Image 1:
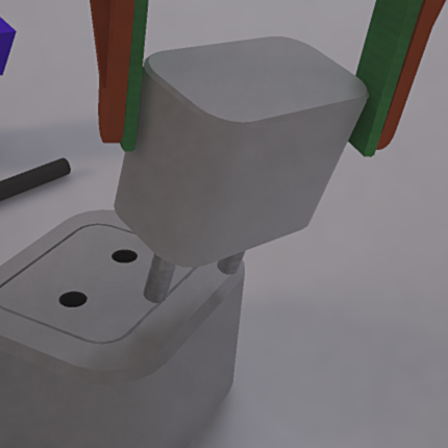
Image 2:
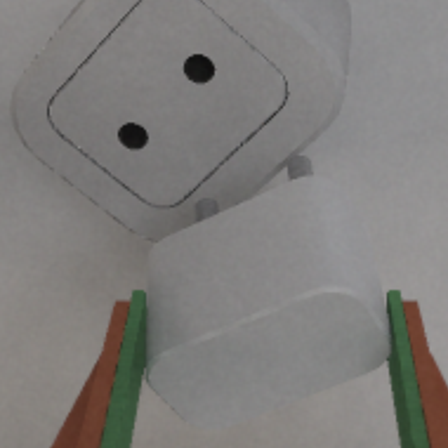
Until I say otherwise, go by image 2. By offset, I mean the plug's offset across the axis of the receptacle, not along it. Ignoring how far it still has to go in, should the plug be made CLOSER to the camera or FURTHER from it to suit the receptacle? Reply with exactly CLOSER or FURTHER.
CLOSER

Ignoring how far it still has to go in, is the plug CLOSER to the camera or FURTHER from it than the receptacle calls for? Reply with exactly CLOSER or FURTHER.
FURTHER

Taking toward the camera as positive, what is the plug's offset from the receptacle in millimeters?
-7.3 mm

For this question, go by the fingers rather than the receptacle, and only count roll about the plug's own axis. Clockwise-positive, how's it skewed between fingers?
-28°

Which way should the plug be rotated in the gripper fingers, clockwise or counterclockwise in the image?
Clockwise

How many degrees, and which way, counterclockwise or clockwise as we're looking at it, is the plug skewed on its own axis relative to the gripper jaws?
28 degrees counterclockwise

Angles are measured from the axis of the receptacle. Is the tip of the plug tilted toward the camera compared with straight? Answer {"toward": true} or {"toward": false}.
{"toward": true}

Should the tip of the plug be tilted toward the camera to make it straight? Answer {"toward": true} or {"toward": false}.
{"toward": false}

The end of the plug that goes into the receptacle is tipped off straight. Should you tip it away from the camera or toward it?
away

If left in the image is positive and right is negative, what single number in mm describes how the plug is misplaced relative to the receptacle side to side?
-19.3 mm

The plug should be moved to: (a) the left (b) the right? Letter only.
a

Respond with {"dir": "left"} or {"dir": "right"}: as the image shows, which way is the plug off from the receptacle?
{"dir": "right"}

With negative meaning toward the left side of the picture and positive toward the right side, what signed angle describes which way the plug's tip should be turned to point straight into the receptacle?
+13°

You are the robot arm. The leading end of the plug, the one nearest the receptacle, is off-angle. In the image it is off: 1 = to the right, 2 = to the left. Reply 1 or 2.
2

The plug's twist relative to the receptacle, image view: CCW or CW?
CW

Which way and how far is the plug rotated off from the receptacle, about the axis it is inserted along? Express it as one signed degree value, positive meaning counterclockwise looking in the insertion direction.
-20°

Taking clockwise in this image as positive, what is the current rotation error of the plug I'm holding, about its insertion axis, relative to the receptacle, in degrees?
+20°
